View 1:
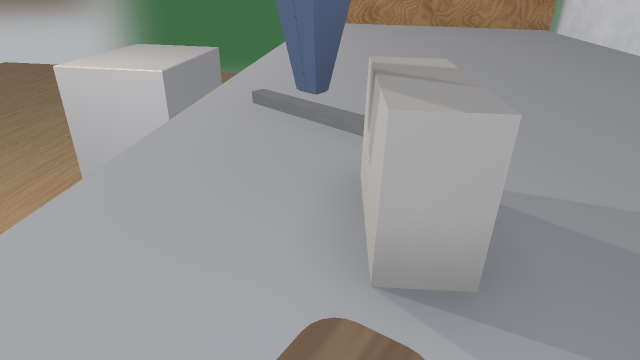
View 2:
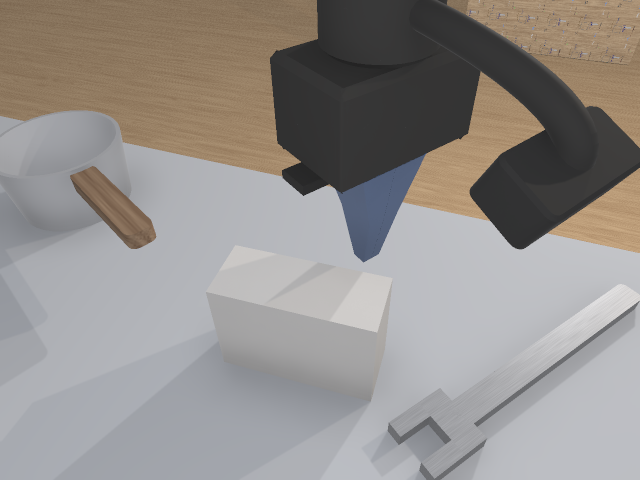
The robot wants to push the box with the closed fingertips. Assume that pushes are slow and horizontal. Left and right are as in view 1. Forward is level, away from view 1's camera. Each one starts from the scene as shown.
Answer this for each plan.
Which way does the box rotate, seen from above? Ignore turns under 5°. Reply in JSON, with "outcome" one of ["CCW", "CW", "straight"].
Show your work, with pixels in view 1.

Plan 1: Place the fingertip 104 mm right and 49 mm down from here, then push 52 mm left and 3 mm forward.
Center of mass: (414, 154)
Path: (491, 179) to (401, 175)
Looking along the push, its line passes 35 mm right of the center of mass.
Pushing on the right turns it counterclockwise.
Answer: {"outcome": "CCW"}

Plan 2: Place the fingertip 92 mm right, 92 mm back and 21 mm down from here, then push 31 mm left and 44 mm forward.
Center of mass: (414, 154)
Path: (575, 222) to (448, 168)
The line of the push goes through the center of mass.
The fingertip meets that side 51° from head-on, so it slides along it, and the force ends up left of the center of mass.
That turns it clockwise.
Answer: {"outcome": "CW"}

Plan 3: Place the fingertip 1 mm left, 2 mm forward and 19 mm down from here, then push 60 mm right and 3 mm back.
Center of mass: (414, 154)
Path: (310, 124) to (421, 128)
Looking along the push, its line passes 31 mm left of the center of mass.
Pushing on the left turns it clockwise.
Answer: {"outcome": "CW"}

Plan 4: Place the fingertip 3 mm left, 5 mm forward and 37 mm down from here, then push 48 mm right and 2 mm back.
Center of mass: (414, 154)
Path: (306, 153) to (389, 156)
Looking along the push, its line passes 34 mm left of the center of mass.
Pushing on the left turns it clockwise.
Answer: {"outcome": "CW"}

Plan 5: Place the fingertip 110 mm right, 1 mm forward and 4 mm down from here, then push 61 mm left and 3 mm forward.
Center of mass: (414, 154)
Path: (518, 102) to (403, 98)
Looking along the push, its line passes 36 mm right of the center of mass.
Pushing on the right turns it counterclockwise.
Answer: {"outcome": "CCW"}
